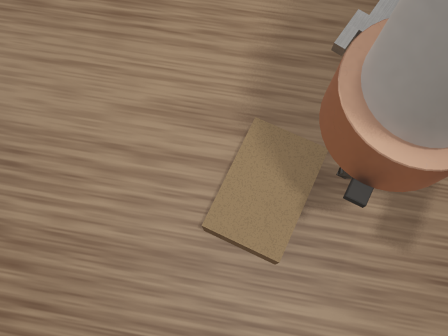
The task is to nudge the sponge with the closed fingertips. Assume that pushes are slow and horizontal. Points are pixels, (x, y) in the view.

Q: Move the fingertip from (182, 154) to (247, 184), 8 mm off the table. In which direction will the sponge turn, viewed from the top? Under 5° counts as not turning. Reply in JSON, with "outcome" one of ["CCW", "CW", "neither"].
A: {"outcome": "neither"}
